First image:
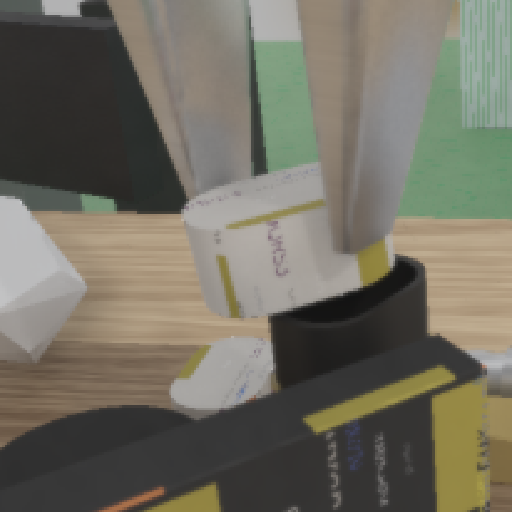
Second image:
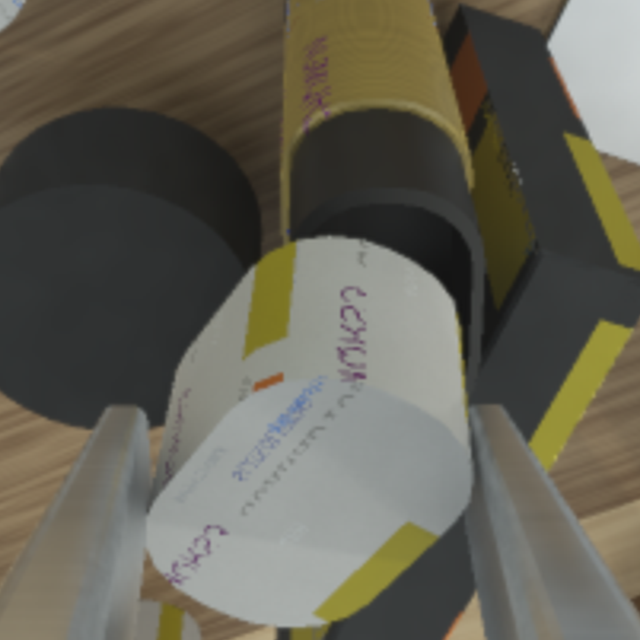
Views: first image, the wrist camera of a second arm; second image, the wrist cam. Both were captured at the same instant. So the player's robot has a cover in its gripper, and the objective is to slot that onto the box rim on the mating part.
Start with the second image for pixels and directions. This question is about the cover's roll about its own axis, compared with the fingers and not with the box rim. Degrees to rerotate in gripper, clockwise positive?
-31°

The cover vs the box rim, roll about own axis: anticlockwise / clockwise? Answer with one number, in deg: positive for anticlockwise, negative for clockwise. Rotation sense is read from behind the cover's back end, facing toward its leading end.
-31

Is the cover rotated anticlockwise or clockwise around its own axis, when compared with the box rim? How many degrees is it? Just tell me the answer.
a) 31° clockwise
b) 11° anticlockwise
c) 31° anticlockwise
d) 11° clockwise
a

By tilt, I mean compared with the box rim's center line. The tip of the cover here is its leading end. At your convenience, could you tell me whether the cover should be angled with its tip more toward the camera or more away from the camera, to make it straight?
Away

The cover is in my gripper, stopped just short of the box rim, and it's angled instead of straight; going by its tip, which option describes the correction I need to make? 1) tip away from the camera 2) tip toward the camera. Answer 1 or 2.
1

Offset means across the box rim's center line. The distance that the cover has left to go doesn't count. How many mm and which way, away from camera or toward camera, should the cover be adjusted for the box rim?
5 mm toward the camera.

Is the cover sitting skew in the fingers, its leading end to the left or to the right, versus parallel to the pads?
Right
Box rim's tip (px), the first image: (348, 286)
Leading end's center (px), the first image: (300, 277)
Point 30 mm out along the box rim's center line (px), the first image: (338, 158)
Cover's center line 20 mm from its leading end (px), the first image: (282, 194)
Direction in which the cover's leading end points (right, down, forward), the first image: [0.14, 0.90, 0.42]
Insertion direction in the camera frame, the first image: [0.05, 0.91, 0.41]
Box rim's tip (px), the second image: (385, 315)
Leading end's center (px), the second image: (312, 358)
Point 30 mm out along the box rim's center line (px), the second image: (408, 535)
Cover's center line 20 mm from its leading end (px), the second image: (301, 507)
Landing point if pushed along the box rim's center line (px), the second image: (312, 346)
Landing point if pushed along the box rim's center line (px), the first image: (301, 285)

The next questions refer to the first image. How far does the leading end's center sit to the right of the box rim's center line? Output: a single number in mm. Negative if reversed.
-10

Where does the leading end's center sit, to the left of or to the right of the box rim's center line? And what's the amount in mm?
Left, 10 mm
